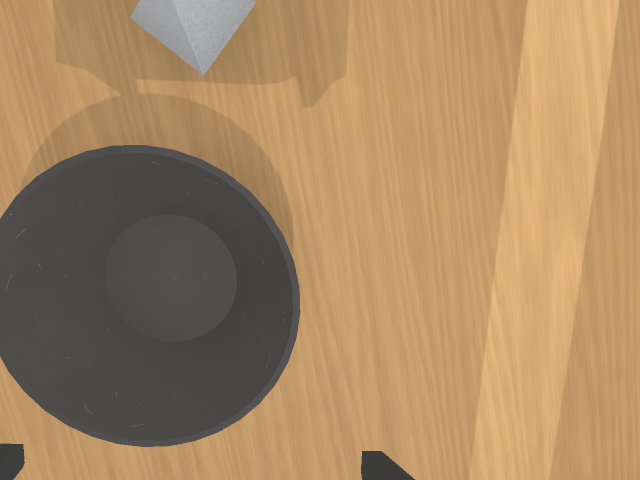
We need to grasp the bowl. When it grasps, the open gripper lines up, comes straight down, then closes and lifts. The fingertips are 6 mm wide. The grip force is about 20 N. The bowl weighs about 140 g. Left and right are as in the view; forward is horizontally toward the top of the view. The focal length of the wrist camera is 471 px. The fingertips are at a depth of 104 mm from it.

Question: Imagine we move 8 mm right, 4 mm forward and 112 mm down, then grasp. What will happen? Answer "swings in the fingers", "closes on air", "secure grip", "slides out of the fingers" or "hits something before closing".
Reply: closes on air

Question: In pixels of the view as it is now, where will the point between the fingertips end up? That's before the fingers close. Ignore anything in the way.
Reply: [271, 292]
